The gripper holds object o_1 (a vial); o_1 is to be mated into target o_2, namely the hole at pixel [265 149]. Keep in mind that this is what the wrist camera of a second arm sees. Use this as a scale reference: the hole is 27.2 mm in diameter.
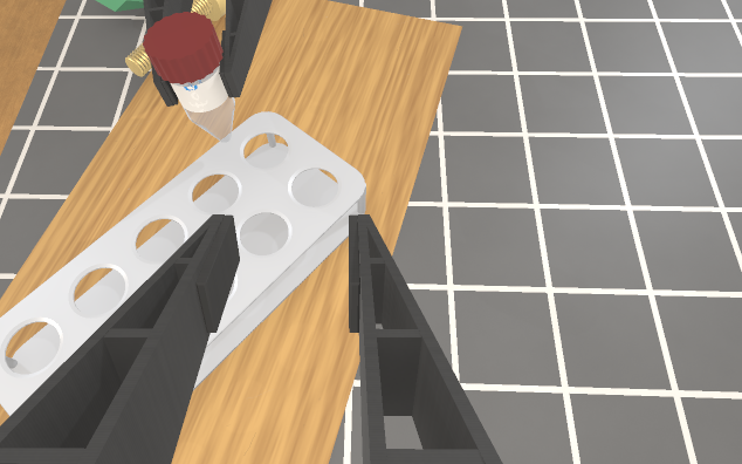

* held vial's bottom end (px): (225, 138)
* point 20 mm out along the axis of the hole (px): (259, 126)
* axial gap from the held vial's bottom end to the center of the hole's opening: 12 mm
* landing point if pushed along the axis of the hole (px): (230, 151)

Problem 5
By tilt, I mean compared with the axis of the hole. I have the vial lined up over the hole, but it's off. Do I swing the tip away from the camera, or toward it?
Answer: Away from the camera.

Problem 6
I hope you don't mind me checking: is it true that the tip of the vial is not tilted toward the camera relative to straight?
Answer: No

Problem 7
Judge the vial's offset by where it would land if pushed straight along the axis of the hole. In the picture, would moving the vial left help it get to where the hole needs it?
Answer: No

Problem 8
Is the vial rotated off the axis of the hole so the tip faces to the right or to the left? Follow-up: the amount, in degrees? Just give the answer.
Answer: right, 4°

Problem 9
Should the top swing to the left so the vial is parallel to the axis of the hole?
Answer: no
